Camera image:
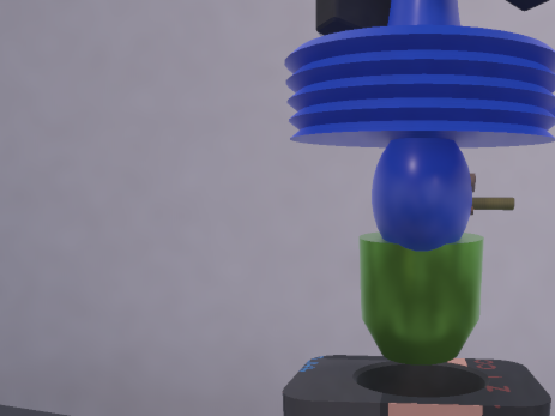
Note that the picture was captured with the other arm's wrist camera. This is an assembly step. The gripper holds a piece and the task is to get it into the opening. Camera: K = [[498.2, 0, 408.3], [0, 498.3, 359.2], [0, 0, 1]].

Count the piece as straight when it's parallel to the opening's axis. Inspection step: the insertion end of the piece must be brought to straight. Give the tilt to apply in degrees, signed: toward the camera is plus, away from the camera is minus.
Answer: 7°
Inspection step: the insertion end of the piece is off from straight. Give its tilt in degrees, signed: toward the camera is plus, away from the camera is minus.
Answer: -7°
